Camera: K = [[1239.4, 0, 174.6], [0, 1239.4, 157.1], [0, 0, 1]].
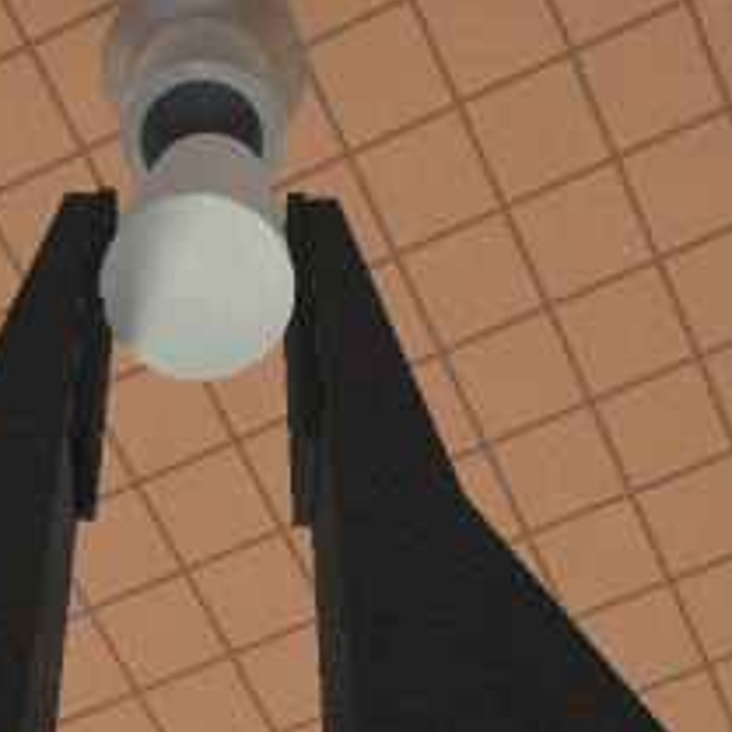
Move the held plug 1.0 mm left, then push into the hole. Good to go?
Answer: No. Swing the held plug's rear end 3° down in the image, pivoting on its tip. Then make that move, and push it straight in.
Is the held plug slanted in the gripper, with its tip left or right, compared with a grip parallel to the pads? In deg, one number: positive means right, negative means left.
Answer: 2
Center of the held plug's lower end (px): [208, 191]
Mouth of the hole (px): [201, 140]
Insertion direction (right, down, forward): [0.03, -0.26, 0.97]
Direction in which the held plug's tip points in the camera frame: [0.05, -0.22, 0.97]
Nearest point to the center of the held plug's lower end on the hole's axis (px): [200, 191]
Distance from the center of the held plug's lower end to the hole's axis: 1.0 mm
